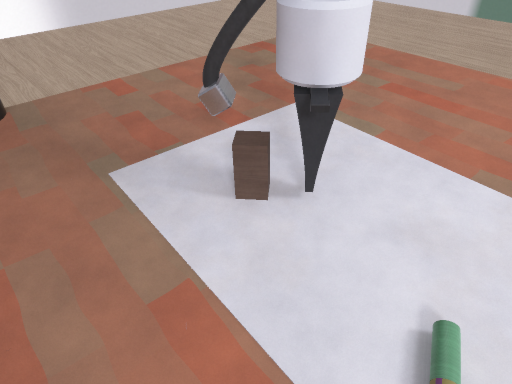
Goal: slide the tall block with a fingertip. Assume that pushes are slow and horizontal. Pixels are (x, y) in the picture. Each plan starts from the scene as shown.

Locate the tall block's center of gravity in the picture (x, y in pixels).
[252, 166]

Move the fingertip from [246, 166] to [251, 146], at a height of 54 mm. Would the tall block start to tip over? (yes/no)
yes

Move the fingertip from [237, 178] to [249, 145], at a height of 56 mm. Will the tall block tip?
Yes.
